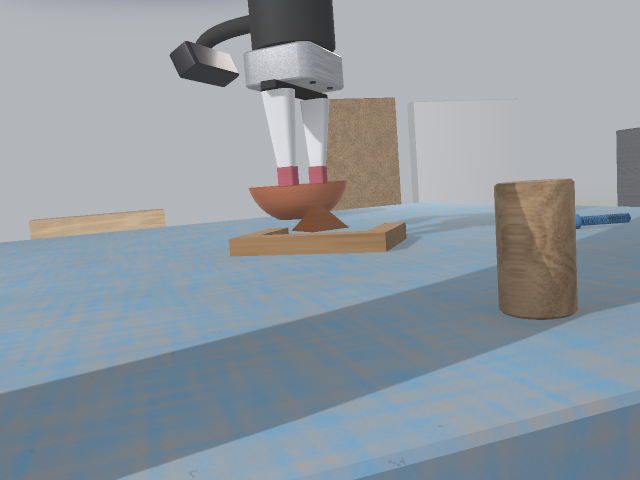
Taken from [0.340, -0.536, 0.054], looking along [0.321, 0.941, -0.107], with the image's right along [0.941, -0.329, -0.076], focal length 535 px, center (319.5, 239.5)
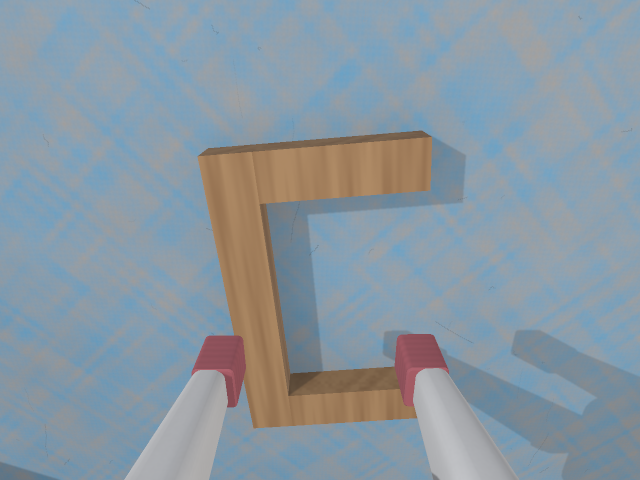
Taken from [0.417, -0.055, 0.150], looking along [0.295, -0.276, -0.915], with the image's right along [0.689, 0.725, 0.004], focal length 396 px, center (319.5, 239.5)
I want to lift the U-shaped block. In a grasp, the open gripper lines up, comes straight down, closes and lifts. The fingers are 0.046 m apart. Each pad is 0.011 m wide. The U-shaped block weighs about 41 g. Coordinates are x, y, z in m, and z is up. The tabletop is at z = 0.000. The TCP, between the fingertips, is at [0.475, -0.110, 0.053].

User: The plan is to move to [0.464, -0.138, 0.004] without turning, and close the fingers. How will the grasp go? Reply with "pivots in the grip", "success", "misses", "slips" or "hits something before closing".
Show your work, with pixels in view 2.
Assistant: Open fingertips: [198, 297] and [305, 297]
Their height above the table: 0.004 m
Way in: clear.
The fingers overlap it by 0.010 m from their tips.
Width at the pads: 0.018 m
Once gripped, the pads press on it head-on.
Weight: about 41 g
Center of mass: [300, 299], 0.020 m horizontally from the middle of where it's gripped
The pads can hold that.
Answer: success

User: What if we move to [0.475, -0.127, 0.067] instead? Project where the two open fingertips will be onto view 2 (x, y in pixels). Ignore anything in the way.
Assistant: [195, 419] and [356, 418]

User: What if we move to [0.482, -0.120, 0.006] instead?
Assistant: [259, 302] and [367, 301]
